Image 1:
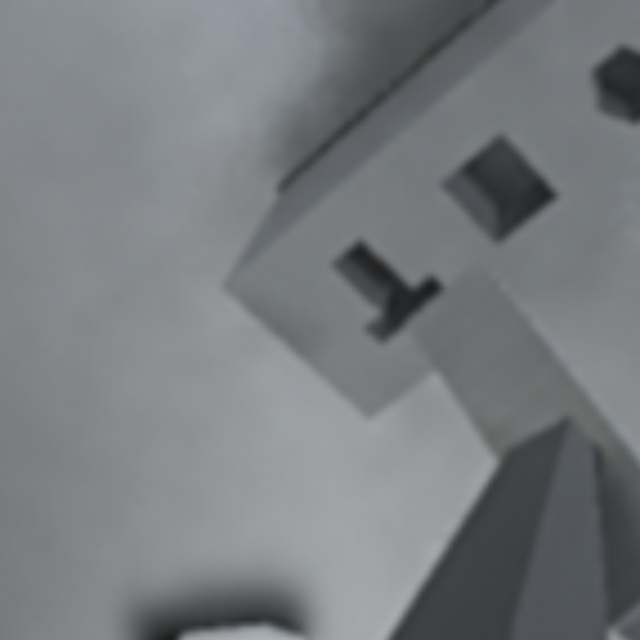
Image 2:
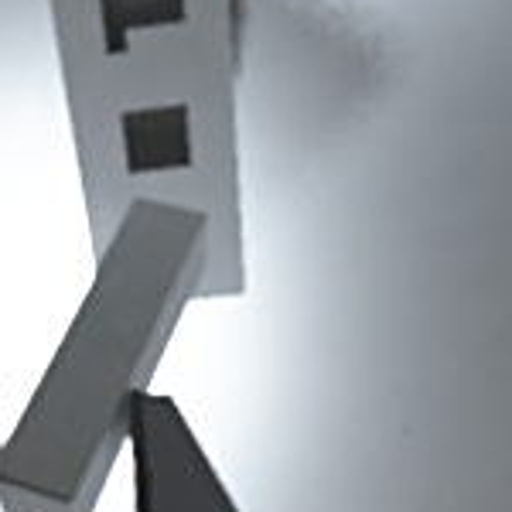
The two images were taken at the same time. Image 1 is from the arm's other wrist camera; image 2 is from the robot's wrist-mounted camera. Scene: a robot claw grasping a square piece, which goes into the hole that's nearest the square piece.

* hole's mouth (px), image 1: (499, 190)
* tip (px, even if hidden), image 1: (467, 315)
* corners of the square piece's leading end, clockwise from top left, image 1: (409, 320), (477, 262), (522, 311), (457, 366)
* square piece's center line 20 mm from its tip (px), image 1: (545, 422)
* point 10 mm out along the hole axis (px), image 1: (491, 220)
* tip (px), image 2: (172, 229)
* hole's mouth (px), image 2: (156, 139)
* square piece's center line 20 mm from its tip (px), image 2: (122, 331)
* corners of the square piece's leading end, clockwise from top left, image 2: (139, 197), (205, 213), (203, 260), (142, 245)
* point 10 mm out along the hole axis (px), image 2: (160, 161)
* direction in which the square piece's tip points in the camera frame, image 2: [0.38, -0.75, 0.55]
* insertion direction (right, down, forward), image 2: [-0.02, -0.54, 0.84]
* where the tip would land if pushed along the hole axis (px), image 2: (156, 139)
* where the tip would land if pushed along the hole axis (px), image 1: (499, 190)
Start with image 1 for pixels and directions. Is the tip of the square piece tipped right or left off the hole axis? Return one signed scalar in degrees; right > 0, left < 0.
-31
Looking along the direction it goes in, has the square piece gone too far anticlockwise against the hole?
No
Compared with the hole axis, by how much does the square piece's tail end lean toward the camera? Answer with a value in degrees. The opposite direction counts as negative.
0
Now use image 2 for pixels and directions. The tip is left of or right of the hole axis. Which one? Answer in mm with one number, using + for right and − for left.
0.0
